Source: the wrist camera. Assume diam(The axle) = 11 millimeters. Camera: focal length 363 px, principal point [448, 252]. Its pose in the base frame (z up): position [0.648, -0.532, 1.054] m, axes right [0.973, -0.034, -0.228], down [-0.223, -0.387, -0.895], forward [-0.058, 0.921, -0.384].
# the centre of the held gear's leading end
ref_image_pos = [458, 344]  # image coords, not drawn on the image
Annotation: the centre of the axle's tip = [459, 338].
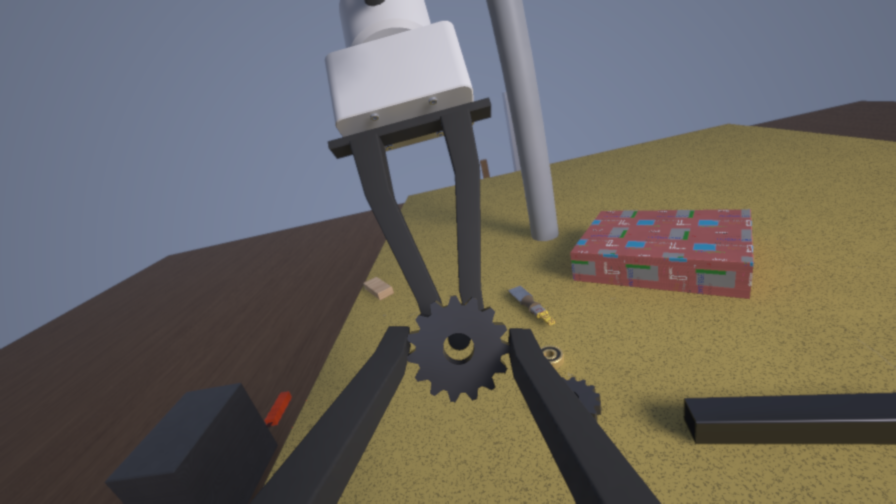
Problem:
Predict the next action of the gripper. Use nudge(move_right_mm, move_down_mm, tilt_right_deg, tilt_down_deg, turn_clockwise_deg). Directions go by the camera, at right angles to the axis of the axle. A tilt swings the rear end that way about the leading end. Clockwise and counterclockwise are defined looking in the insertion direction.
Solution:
nudge(0.3, 0.0, 0, 0, 0)
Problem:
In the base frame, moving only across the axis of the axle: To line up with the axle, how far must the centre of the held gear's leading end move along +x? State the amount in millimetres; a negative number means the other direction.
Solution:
0.3
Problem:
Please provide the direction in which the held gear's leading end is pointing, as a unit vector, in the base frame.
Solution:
[-0.04, 0.89, -0.45]
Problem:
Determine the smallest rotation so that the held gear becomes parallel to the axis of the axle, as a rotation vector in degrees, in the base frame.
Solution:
[0, 0, 0]
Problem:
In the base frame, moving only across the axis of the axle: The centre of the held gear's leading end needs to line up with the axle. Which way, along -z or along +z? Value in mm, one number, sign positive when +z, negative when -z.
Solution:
0.0
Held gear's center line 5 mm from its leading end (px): [458, 346]
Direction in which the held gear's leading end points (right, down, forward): [0.03, 0.07, 1.00]
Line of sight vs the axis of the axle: 10°
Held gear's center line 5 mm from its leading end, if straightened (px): [458, 346]
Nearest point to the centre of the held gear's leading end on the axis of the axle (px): [459, 344]
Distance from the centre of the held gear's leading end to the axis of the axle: 0.3 mm
